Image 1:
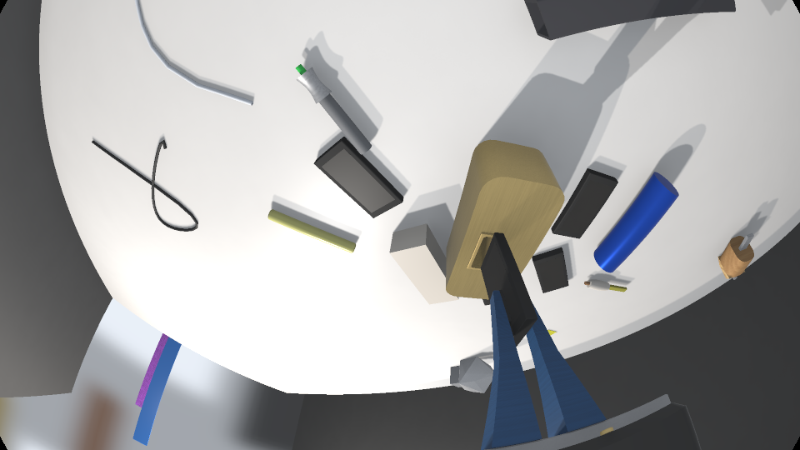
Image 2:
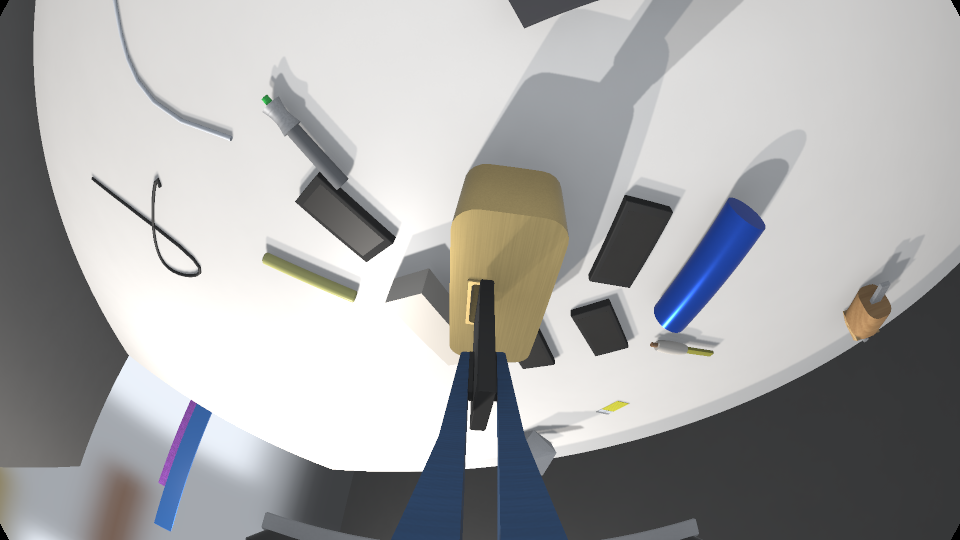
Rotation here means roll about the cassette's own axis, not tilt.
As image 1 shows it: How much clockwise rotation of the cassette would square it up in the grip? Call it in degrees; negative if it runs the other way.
-6.6
